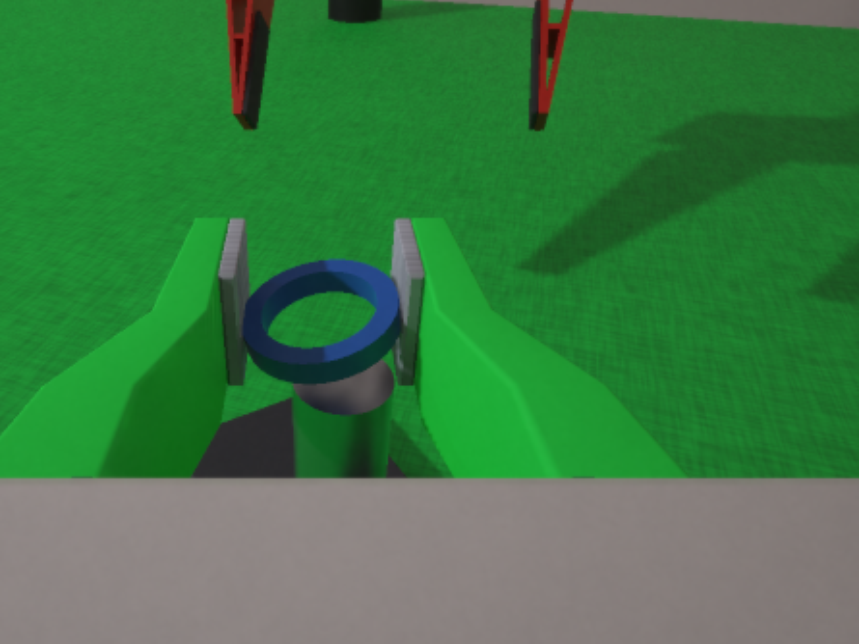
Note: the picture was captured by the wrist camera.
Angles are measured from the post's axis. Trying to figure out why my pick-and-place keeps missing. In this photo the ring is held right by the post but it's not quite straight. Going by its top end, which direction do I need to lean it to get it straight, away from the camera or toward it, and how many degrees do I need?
Away from the camera, 4°
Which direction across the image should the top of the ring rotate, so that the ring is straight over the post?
Right
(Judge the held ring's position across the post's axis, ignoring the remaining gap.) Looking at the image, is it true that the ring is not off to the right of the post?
Yes
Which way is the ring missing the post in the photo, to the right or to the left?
It's missing it to the left.
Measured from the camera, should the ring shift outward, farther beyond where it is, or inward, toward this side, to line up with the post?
Outward
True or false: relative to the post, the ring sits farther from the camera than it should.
False
